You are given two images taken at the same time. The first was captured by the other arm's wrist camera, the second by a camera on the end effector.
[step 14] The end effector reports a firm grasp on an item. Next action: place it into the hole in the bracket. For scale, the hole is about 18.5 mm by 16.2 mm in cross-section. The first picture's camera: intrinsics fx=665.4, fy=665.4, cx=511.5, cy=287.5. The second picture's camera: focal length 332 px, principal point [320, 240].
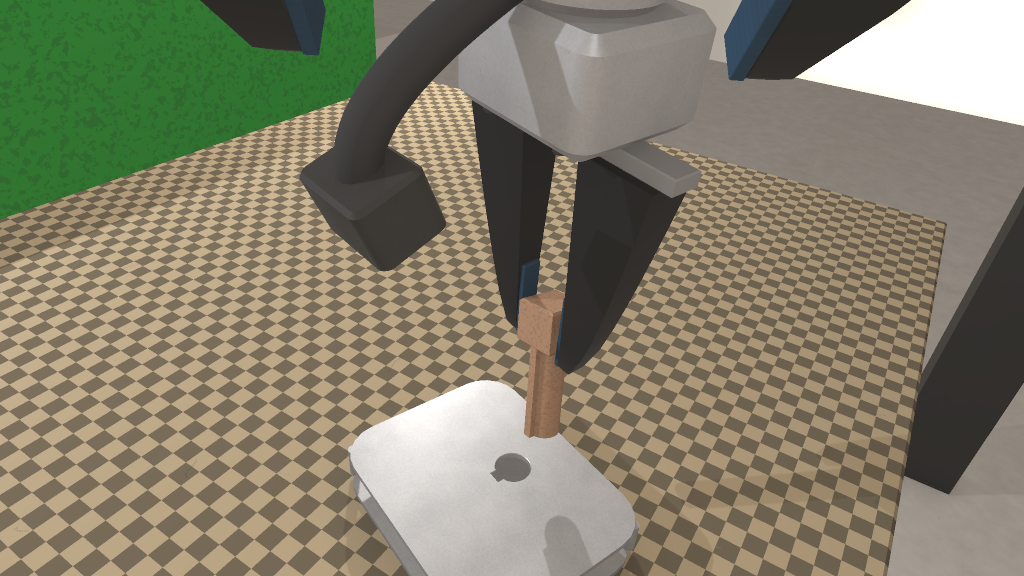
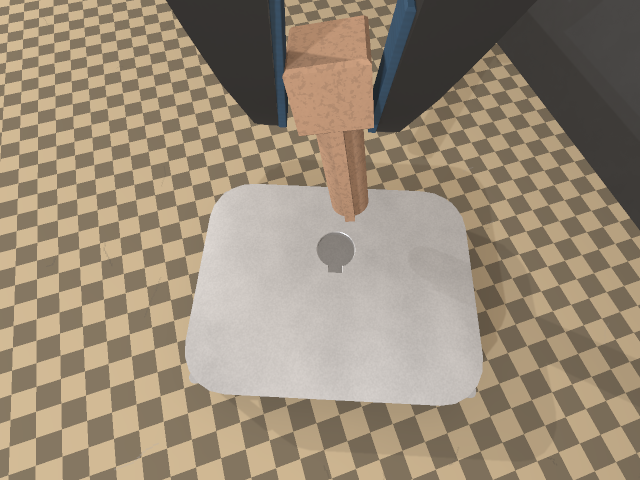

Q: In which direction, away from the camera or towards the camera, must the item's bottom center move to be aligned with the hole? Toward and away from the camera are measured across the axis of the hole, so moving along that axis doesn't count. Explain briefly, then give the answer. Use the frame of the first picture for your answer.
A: The first picture: bottom at [542, 429], hole at [512, 467]
The second picture: bottom at [349, 201], hole at [336, 249]
Let g be the gap along the axis, d the offset away from the first picture's camera, and s the offset to the right in the first picture
s ≈ 11.3 mm
In the first picture it looks 17.4 mm out along the axis: 0.65 g + 0.76 d - 0.02 s = 17.4
In the second picture it looks 2.7 mm across the axis (right is positive): -0.8 d + 0.6 s = 2.7
Solving: g = 21.2 mm, d = 5.1 mm
Answer: towards

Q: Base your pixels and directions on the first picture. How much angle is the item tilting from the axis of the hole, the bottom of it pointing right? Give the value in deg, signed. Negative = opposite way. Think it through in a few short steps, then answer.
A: Bottom at [542, 429]
50 mm back along its center line: [552, 325]
If it were straight, that would be at [553, 340]
The difference has a component of 3.0 px left
At about 2.47 px/mm, that's 3.0 / 2.47 = 1.2 mm
Its back end leans asin(1.2 / 50) = 1° that way, so its bottom points right
Answer: 1

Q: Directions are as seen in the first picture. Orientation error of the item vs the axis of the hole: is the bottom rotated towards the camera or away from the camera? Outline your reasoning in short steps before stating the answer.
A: If it were straight, the item would be seen about 44° from end-on
It's seen about 57° from end-on
Its back end leans 57 - 44 = 13° away from the camera, so its bottom points towards the camera
Answer: towards
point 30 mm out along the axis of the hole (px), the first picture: [517, 419]
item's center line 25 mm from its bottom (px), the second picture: [343, 154]
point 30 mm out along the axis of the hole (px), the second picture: [340, 217]
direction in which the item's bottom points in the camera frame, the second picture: [0.16, 0.51, 0.84]
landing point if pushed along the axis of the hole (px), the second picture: [345, 224]
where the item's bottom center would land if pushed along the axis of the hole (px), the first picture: [538, 461]
